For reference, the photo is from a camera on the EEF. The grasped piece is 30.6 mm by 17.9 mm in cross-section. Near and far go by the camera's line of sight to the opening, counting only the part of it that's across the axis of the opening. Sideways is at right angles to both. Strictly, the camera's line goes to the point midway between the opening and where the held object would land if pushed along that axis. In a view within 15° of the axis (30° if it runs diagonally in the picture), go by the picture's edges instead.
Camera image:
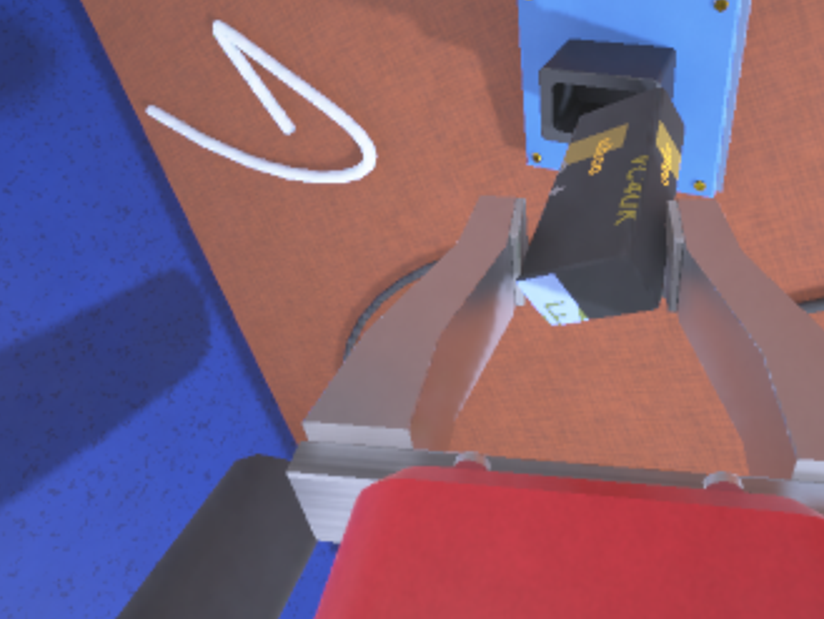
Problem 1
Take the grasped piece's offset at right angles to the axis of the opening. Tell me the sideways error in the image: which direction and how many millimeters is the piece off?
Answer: Right, 12 mm
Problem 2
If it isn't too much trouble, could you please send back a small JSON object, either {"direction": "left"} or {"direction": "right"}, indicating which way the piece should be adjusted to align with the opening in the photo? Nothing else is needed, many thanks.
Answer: {"direction": "left"}
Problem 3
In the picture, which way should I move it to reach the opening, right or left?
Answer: left
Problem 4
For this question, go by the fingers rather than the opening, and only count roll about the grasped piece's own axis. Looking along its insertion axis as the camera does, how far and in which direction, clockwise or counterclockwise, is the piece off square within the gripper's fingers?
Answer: It's 30° counterclockwise off square in the fingers.
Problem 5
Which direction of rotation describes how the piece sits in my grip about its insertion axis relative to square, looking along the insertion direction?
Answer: Counterclockwise
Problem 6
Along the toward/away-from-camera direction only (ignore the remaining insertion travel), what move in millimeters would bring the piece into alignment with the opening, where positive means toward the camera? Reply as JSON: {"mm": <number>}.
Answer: {"mm": -8}
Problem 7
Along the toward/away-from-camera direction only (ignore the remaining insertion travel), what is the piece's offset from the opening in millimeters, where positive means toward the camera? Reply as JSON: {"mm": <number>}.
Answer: {"mm": 8}
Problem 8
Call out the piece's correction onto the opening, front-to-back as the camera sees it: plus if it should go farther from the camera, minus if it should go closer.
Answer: +8 mm
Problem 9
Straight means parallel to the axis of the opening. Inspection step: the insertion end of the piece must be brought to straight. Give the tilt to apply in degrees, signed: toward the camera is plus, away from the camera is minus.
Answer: -3°
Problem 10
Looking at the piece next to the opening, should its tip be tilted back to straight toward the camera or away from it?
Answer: Its tip should be tilted back away from the camera.
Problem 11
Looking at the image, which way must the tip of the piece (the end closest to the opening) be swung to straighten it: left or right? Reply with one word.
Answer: right
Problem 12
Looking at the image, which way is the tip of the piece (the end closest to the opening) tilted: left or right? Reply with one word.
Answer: left
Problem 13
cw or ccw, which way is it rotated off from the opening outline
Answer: ccw
